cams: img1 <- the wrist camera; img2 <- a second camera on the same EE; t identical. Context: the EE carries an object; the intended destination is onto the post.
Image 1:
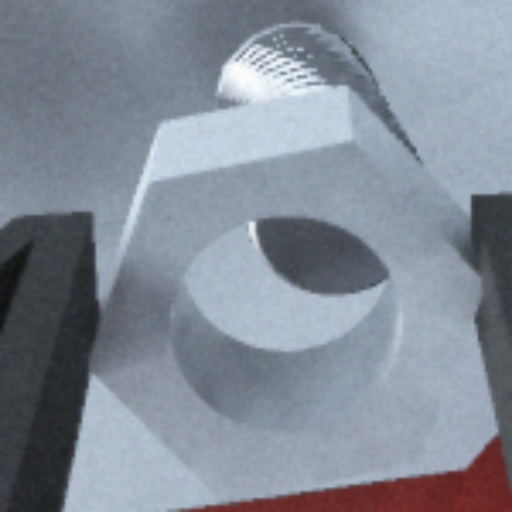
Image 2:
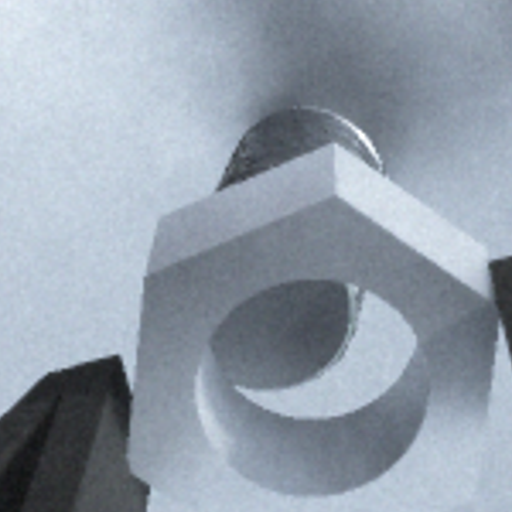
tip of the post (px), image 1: (340, 210)
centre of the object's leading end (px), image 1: (286, 252)
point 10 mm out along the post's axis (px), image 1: (365, 272)
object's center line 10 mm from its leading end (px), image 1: (287, 323)
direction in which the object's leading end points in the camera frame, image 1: [-0.07, -0.21, 0.98]
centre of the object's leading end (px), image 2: (313, 319)
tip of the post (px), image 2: (263, 307)
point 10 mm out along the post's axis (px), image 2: (239, 376)
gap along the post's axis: 4.8 mm
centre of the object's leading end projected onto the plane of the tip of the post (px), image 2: (322, 288)
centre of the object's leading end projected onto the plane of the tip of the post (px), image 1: (277, 223)

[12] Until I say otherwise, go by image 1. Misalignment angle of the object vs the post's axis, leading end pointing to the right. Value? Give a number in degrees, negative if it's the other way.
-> 6

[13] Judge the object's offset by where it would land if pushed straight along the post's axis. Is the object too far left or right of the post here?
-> left
